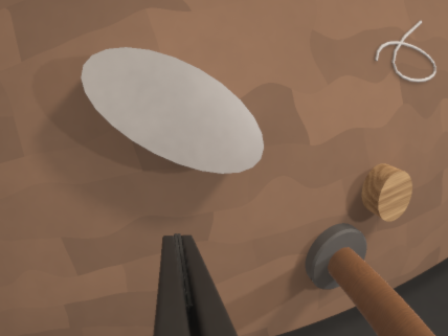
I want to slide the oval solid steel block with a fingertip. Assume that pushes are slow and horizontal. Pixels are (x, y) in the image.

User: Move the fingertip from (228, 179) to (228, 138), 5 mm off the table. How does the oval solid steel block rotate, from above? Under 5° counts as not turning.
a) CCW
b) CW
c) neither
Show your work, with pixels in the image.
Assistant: In the image, it goes mostly up.
The center of mass is at (174, 109).
The push's line passes right of the center of mass.
Pushing up, right of the center of mass, turns it counterclockwise.
Answer: a
